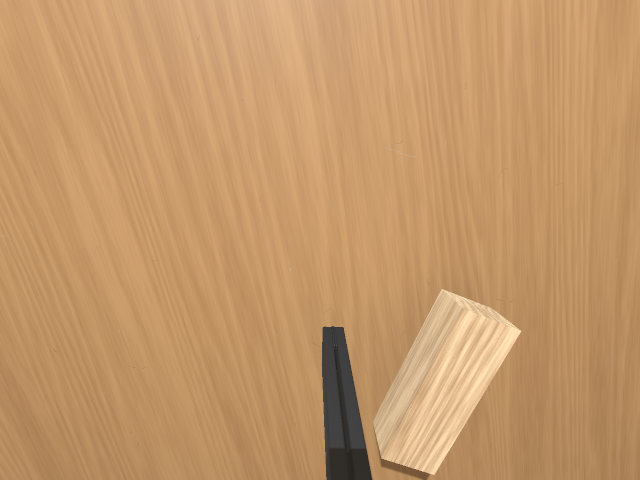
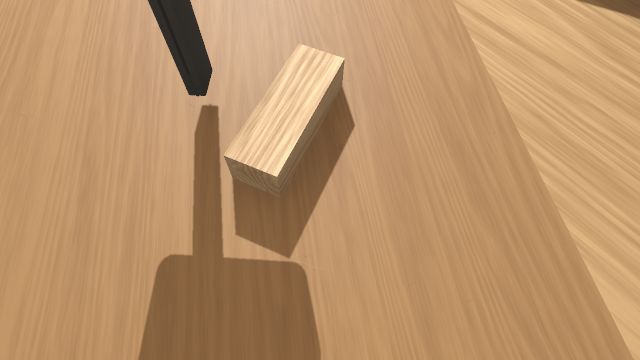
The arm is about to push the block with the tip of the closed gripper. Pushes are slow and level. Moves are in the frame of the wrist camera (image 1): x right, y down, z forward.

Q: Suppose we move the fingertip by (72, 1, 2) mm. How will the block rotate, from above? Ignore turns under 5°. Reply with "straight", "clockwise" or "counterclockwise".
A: clockwise

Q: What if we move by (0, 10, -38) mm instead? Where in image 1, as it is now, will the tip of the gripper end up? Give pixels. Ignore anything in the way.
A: (337, 411)

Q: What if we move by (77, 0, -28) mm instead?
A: (535, 371)

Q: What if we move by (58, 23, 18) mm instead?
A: (438, 375)

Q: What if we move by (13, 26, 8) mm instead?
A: (358, 390)

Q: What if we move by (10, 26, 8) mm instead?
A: (351, 391)
